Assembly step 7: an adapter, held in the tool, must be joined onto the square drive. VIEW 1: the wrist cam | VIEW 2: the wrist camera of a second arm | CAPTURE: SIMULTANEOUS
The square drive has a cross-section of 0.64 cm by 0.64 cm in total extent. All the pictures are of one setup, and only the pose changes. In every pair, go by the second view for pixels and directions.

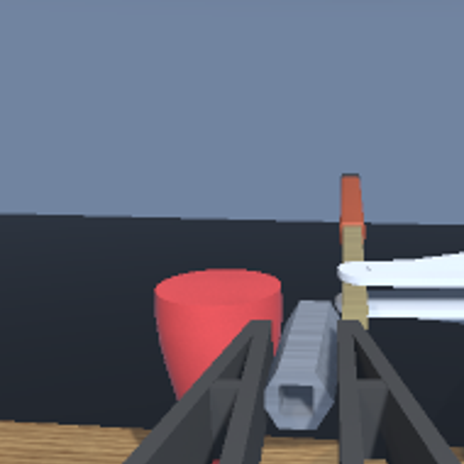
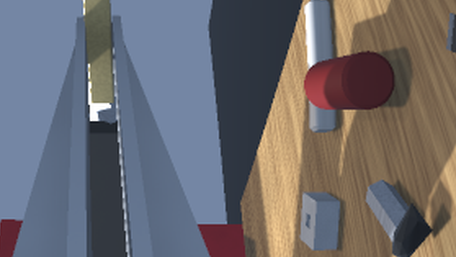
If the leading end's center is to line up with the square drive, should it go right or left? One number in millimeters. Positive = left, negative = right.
2.3
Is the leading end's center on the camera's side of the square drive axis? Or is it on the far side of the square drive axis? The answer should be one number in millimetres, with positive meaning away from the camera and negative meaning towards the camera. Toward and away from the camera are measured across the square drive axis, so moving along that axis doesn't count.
9.6
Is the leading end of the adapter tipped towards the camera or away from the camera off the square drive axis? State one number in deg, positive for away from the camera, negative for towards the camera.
-3
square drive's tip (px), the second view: [102, 94]
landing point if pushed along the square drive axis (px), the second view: [109, 70]

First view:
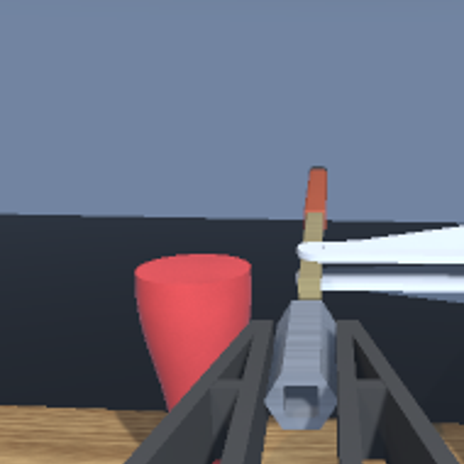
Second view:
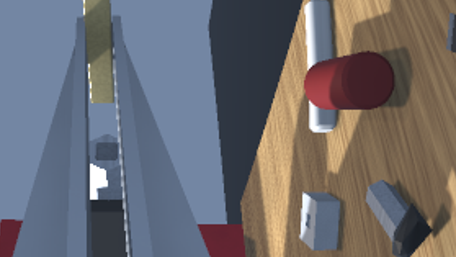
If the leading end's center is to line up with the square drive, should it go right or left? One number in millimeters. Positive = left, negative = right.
0.0
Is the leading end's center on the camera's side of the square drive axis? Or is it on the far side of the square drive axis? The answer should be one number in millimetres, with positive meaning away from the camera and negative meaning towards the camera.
0.0
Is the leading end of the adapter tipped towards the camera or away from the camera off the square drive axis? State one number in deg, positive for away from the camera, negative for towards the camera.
0
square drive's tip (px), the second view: [102, 94]
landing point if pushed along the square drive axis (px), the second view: [102, 94]

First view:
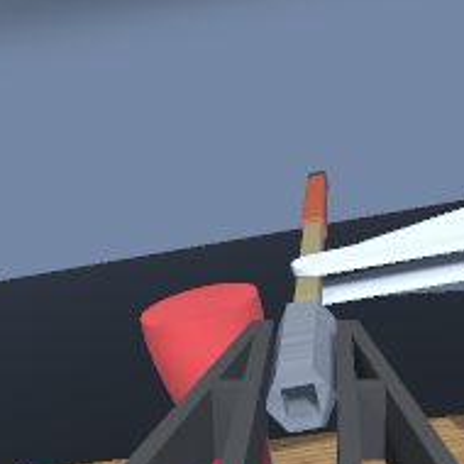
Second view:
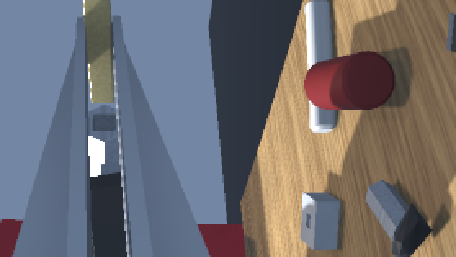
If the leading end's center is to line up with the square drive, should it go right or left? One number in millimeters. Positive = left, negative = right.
-0.1
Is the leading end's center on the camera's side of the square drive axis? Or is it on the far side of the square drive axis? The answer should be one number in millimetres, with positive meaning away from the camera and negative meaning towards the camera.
-0.1
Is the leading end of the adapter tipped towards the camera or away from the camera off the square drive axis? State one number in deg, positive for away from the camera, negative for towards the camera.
0
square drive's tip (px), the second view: [102, 94]
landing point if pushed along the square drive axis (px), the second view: [102, 95]

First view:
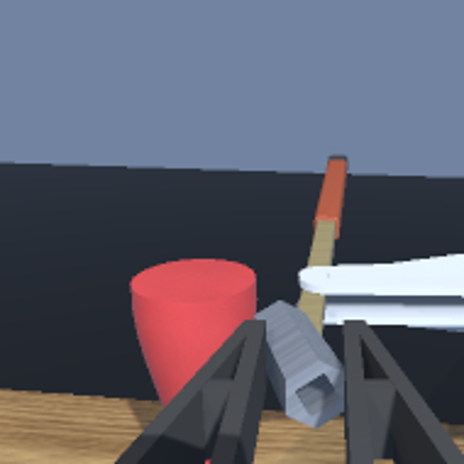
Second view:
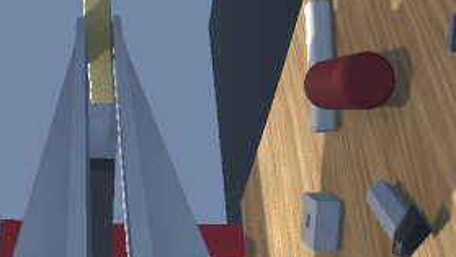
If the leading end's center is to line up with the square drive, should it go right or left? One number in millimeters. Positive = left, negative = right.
-1.0
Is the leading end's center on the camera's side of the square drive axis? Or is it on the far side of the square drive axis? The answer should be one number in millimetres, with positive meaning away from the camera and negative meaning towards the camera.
7.1
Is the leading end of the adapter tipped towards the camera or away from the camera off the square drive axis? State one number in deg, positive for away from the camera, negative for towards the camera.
18
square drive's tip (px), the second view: [102, 94]
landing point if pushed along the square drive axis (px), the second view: [98, 77]

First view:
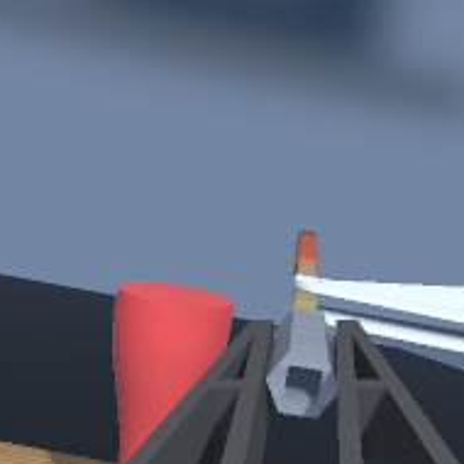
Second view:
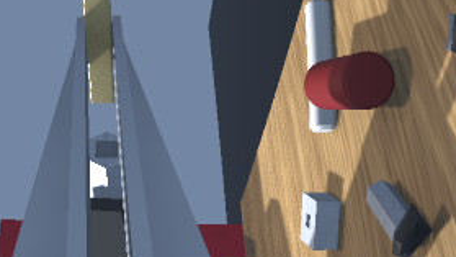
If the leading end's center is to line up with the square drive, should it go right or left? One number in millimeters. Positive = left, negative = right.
0.1
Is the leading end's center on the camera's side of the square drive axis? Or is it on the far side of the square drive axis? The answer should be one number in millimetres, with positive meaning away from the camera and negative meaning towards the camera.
0.0
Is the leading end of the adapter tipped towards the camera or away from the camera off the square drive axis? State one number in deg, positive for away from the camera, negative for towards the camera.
0
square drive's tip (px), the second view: [102, 94]
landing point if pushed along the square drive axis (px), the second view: [103, 95]

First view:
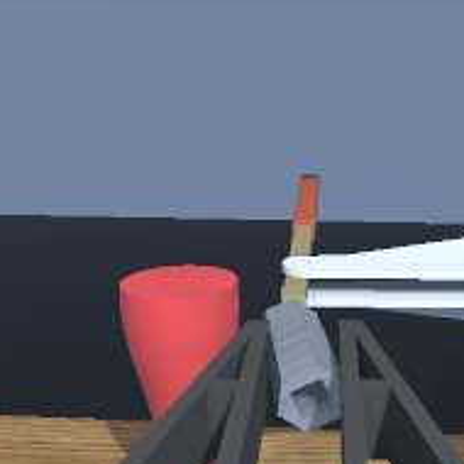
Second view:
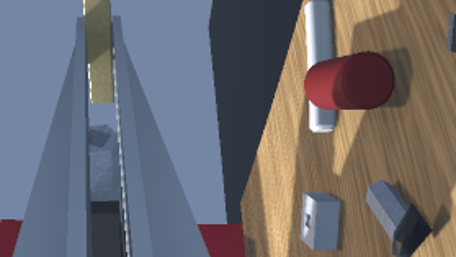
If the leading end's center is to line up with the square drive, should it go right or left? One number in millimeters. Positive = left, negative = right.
-2.6
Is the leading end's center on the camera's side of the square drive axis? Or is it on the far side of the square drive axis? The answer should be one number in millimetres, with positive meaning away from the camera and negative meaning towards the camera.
0.4
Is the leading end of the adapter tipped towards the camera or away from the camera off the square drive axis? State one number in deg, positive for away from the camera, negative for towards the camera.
10
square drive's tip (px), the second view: [102, 94]
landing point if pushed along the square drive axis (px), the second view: [93, 94]
